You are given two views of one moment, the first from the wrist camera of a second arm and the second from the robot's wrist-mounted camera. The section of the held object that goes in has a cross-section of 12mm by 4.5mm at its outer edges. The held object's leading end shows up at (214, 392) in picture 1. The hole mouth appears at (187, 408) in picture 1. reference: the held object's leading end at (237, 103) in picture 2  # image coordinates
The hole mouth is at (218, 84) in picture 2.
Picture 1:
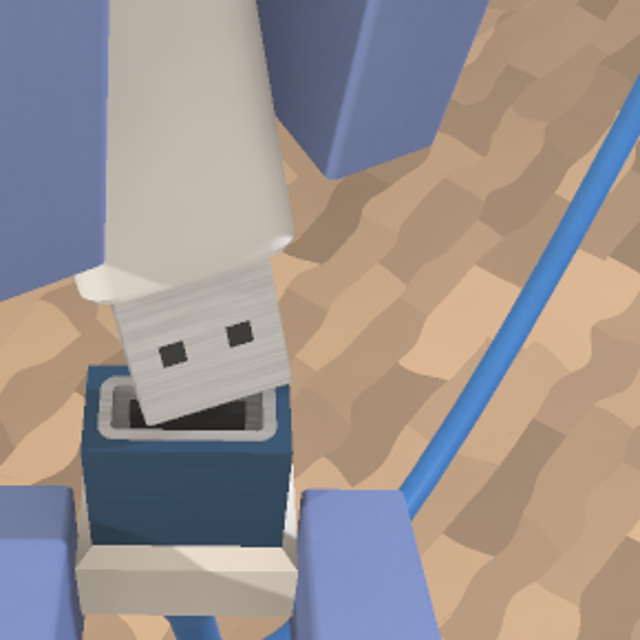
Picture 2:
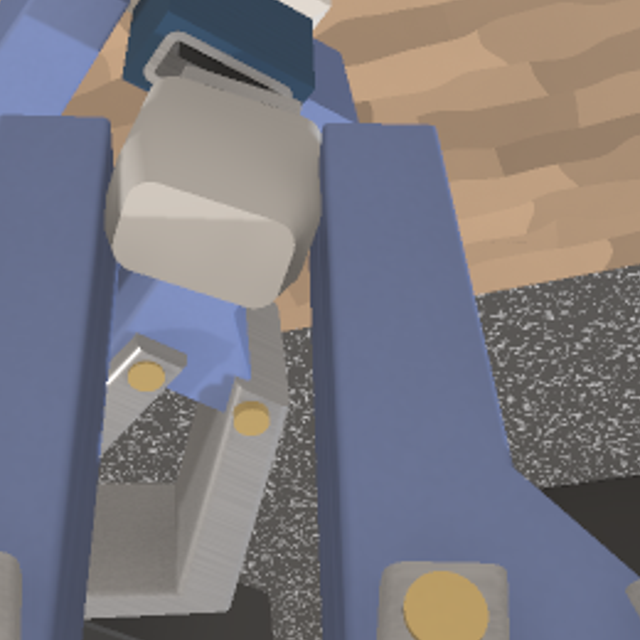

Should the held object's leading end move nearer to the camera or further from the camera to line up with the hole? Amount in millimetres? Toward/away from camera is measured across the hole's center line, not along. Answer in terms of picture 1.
0 mm
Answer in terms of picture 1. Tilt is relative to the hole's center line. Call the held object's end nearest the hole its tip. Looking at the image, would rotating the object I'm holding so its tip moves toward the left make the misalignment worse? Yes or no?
No
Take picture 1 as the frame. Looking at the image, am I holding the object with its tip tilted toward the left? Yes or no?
No
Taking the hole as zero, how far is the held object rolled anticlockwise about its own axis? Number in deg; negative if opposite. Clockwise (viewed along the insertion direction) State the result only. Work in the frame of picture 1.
+15
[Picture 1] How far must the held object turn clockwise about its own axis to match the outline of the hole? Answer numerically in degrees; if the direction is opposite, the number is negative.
+15
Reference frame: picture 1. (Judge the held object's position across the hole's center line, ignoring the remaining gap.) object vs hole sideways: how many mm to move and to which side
2 mm, left
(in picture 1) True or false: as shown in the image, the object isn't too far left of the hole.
True
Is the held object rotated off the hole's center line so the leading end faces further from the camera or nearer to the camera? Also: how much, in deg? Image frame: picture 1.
15° nearer
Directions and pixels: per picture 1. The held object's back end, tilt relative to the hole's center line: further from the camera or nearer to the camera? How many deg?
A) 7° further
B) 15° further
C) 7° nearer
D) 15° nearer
B
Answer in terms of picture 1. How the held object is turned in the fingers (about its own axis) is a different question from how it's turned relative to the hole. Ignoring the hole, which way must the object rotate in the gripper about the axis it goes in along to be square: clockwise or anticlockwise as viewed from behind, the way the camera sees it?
anticlockwise
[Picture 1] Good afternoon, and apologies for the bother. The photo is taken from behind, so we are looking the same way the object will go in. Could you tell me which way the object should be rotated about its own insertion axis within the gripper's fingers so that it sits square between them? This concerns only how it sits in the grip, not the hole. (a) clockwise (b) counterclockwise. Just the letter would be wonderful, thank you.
b
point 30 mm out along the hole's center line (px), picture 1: (187, 72)
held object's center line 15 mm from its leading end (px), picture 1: (173, 219)
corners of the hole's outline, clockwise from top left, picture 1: (113, 385), (262, 387), (263, 431), (110, 429)
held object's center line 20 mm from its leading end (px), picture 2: (220, 172)
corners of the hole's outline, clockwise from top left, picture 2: (176, 38), (283, 94), (258, 127), (152, 73)
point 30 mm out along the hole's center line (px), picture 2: (206, 298)
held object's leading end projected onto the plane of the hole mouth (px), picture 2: (237, 92)
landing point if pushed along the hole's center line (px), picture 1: (213, 407)
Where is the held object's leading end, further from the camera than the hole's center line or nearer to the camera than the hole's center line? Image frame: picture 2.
further
